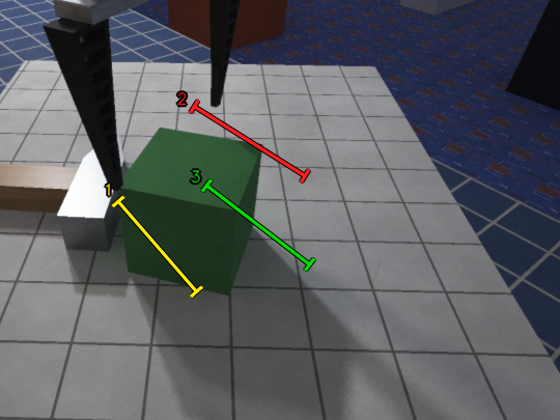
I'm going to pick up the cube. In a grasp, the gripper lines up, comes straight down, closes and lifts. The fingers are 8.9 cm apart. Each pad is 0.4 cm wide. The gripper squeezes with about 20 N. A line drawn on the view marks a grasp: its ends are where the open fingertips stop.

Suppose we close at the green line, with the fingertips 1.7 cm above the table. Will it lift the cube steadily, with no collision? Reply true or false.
false
